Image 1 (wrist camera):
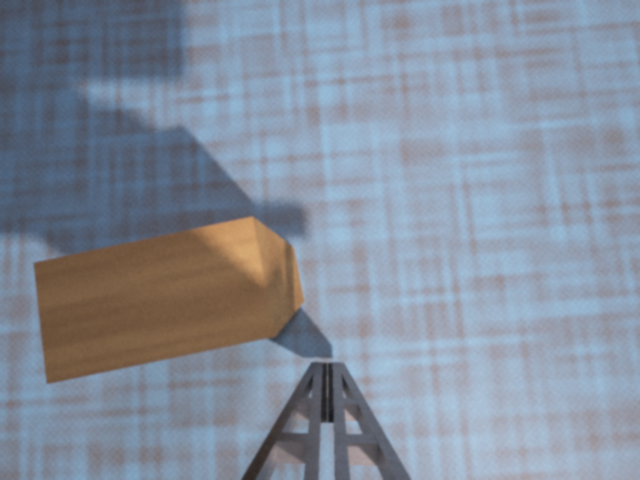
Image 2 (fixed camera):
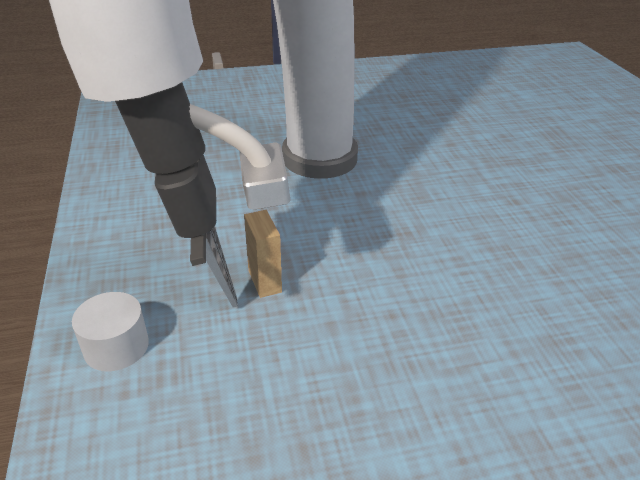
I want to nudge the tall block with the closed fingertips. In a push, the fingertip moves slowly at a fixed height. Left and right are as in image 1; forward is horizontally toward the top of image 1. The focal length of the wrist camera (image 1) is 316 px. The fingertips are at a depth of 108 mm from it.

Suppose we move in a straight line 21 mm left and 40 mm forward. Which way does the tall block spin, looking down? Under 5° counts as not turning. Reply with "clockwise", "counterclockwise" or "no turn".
counterclockwise
